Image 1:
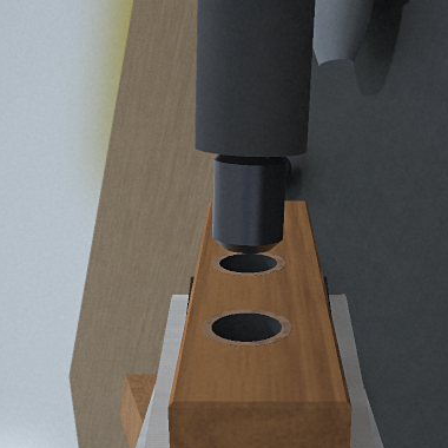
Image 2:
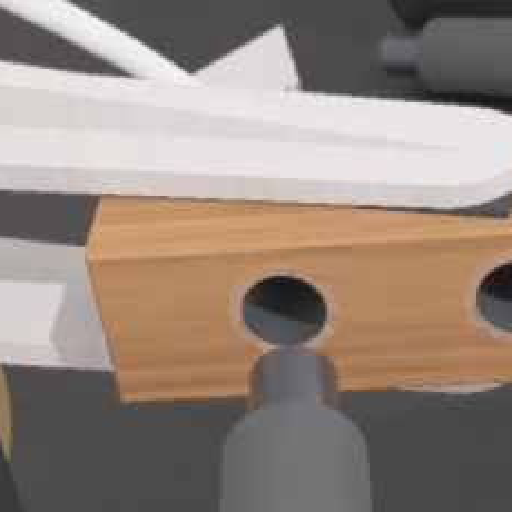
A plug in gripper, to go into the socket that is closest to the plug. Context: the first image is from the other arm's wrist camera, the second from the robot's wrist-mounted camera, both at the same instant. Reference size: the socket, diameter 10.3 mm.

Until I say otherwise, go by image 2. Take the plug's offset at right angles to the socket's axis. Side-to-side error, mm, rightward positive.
2.0 mm
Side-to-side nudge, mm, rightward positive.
-2.0 mm
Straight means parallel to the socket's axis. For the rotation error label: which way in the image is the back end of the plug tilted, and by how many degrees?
Right, 4.9°
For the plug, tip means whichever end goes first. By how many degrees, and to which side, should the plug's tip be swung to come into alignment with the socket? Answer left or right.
4.9 degrees, right
